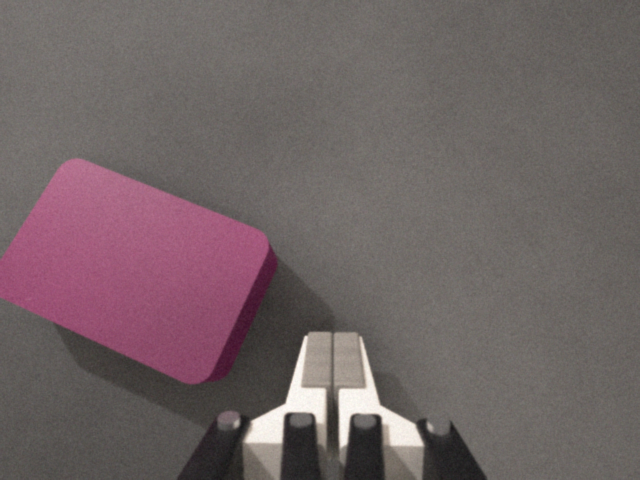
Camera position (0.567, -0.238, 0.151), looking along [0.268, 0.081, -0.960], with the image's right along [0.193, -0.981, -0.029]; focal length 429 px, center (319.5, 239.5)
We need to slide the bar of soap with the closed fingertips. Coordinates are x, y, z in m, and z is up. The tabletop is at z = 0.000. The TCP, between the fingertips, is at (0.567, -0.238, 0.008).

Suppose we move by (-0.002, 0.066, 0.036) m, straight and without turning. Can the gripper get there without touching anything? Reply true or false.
false

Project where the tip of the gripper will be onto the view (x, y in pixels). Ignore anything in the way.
(73, 318)
